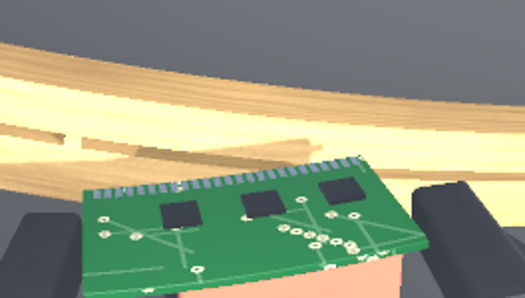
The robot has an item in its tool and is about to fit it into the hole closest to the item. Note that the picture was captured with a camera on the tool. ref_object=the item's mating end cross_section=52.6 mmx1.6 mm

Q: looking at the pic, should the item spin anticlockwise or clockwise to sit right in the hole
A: clockwise
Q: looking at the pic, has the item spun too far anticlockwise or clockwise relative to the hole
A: anticlockwise
